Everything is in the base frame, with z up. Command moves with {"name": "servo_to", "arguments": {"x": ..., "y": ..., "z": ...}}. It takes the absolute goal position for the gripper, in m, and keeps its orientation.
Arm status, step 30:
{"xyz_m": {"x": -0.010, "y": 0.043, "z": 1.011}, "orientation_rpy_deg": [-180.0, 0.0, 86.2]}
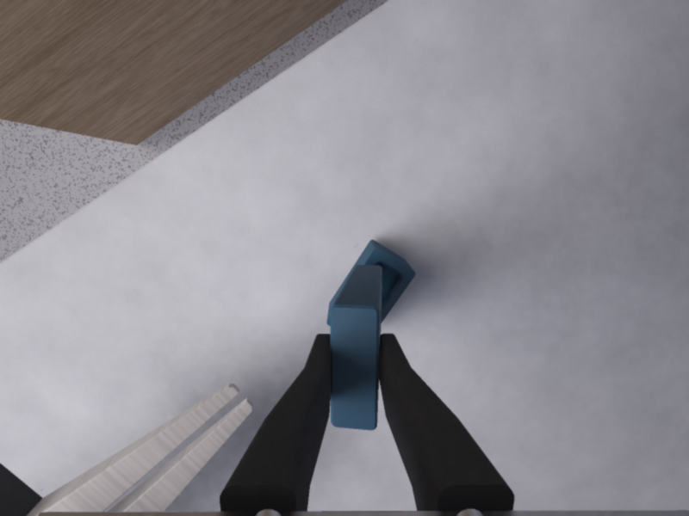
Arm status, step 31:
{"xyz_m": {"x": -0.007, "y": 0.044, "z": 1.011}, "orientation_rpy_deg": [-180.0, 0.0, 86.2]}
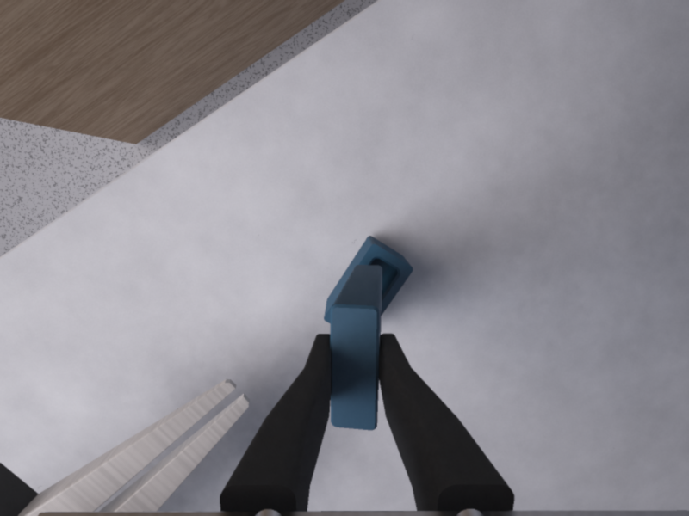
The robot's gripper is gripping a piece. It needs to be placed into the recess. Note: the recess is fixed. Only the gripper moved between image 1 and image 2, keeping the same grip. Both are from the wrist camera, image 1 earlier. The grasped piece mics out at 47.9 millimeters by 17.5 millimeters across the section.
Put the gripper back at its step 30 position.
{"name": "servo_to", "arguments": {"x": -0.010, "y": 0.043, "z": 1.011}}
